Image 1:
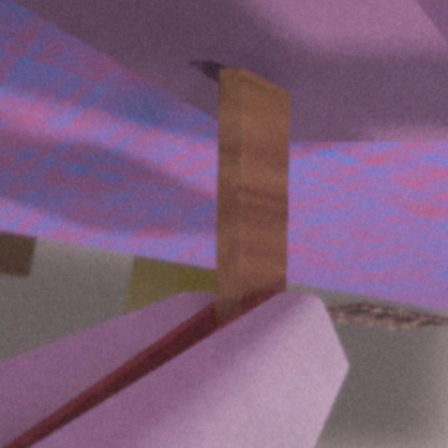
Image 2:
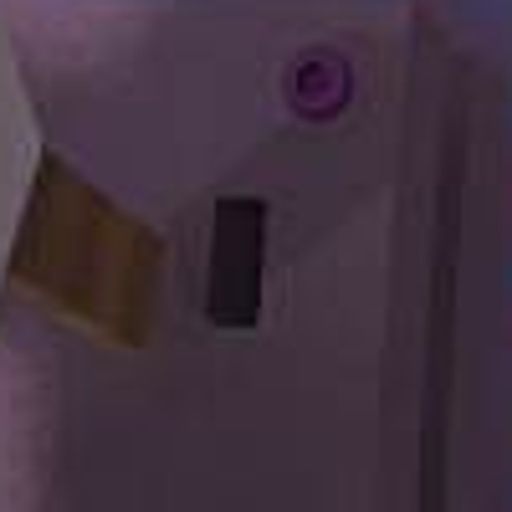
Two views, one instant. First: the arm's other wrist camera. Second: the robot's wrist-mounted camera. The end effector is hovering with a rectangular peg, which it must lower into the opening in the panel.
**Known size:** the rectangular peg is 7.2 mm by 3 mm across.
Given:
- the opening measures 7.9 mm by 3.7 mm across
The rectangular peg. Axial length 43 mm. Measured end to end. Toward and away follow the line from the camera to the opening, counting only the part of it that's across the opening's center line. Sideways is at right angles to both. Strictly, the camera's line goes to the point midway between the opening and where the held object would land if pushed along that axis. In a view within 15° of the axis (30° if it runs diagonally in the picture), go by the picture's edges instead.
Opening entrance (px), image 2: (236, 261)
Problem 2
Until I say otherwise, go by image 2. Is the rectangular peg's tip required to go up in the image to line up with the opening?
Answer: Yes
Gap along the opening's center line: 1.8 mm
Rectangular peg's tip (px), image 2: (137, 294)
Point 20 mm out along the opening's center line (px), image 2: (69, 202)
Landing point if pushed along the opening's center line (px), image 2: (150, 298)
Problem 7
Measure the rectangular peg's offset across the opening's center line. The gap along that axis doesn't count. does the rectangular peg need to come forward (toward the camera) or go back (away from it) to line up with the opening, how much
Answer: forward, 5.2 mm
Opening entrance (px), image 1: (228, 79)
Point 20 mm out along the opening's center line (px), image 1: (201, 235)
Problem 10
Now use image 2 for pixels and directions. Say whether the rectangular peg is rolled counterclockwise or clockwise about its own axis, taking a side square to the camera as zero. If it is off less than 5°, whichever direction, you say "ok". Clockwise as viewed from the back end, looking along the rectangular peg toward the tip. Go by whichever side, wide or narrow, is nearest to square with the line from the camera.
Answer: Counterclockwise
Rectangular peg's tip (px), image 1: (256, 81)
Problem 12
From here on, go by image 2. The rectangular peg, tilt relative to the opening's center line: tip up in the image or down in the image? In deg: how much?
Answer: Down, 9.5°
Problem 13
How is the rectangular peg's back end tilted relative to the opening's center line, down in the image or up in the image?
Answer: Up
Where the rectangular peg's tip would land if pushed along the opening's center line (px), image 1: (258, 68)
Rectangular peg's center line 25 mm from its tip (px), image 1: (252, 291)
